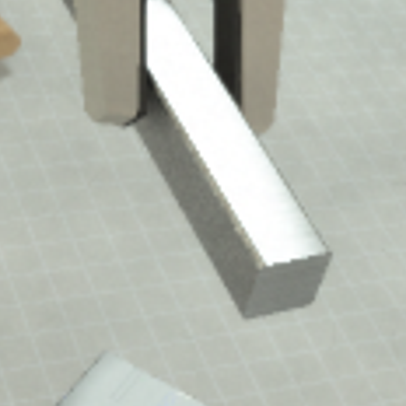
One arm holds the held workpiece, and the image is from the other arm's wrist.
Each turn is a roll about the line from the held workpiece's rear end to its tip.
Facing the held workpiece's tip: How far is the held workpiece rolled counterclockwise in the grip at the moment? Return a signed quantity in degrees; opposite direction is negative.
10
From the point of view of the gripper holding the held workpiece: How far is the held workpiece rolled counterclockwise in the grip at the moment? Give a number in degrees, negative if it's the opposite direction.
-10
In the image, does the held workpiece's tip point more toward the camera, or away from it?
Toward
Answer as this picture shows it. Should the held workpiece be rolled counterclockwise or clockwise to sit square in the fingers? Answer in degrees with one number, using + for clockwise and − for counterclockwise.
10
